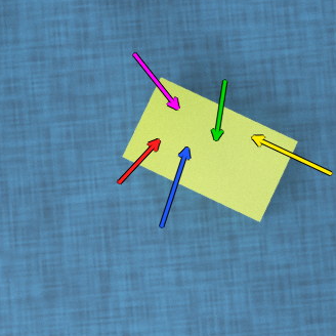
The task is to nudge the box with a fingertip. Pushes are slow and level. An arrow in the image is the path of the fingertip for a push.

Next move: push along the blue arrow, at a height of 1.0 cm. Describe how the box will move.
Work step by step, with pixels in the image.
The push goes from (161, 226) to (187, 149).
In the image, it goes mostly up.
The center of mass is at (212, 151).
The push's line passes left of the center of mass.
Pushing up, left of the center of mass, turns it clockwise.
Answer: It slides, and turns clockwise by about 25° (seen from above).
